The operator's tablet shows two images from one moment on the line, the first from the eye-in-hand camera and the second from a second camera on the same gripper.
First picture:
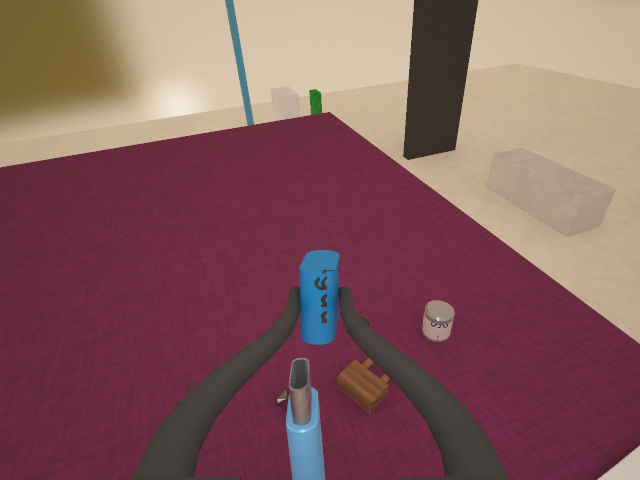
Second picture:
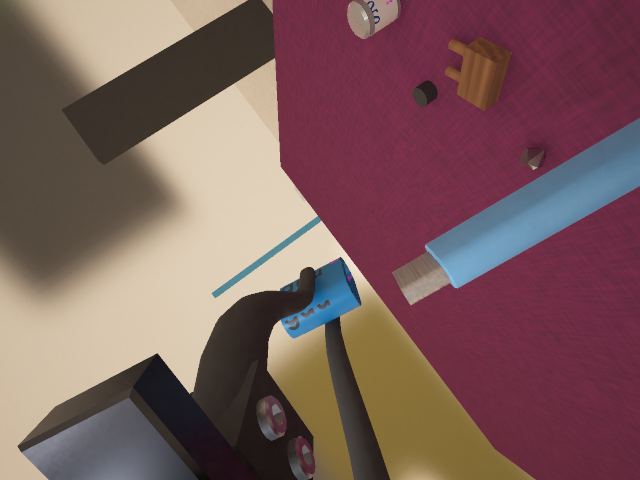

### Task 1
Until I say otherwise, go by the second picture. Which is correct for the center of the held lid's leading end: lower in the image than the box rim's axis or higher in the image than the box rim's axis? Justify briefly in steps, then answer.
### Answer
Leading end at x=350, y=279, box rim at x=400, y=287
Gap along the axis ≈ 15.1 mm
Pushed straight on, it lands at x=384, y=259
Its miss has a component of 32.7 px up in the image
Scale that way ≈ 2.69 px/mm
Offset = 32.7 / 2.69 = 12.2 mm
Answer: higher

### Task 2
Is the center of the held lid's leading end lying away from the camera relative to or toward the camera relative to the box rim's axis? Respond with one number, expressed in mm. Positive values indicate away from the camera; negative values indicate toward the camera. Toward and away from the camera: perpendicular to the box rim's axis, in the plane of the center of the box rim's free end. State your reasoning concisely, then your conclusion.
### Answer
The second picture: leading end at x=350, y=279, box rim at x=400, y=287
The first picture: leading end at x=320, y=326, box rim at x=299, y=373
Let g be the gap along the axis, d the offset away from the second picture's camera, and s the offset downward in the second picture
s ≈ -12.2 mm
In the second picture it looks 15.0 mm out along the axis: 1.0 g - 0.04 d = 15.0
In the first picture it looks 16.7 mm out along the axis: 0.81 g + 0.56 d - 0.18 s = 16.7
Solving: g = 15.2 mm, d = 4.0 mm
Answer: 4.0

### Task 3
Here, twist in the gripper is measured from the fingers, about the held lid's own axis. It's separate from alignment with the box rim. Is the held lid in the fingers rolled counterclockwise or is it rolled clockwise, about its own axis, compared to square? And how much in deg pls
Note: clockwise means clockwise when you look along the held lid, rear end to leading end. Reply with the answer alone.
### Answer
8° clockwise

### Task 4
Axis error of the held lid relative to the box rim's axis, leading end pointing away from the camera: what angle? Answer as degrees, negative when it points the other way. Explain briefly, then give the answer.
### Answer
Leading end at x=350, y=279
10 mm back along its center line: x=328, y=291
If it were straight, that would be at x=329, y=292
The difference has a component of 0.1 px toward the camera
At about 0.53 px/mm, that's 0.1 / 0.53 = 0.2 mm
Its rear end leans asin(0.2 / 10) = 1° that way, so its leading end points away from the camera
Answer: 1

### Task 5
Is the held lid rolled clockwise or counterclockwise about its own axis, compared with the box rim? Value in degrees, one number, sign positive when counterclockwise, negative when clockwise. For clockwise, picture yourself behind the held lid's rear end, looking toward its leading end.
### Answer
-8

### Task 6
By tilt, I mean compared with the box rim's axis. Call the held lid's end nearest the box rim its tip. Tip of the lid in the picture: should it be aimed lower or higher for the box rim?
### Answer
higher

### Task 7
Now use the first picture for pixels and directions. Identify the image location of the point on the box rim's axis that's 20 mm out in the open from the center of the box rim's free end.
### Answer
x=294, y=328

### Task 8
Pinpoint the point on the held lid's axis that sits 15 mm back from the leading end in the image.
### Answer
x=320, y=293

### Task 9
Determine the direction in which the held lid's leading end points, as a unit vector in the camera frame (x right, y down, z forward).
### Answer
[0.00, 0.96, 0.29]

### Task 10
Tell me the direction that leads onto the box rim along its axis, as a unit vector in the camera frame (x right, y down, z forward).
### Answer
[0.07, 0.95, 0.29]

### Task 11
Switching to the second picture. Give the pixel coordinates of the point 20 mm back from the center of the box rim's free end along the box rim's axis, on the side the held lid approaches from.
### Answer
x=354, y=314

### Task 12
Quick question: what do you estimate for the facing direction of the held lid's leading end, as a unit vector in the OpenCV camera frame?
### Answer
[0.87, -0.47, -0.14]

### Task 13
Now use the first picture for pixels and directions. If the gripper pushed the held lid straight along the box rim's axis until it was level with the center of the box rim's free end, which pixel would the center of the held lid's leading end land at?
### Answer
x=322, y=358
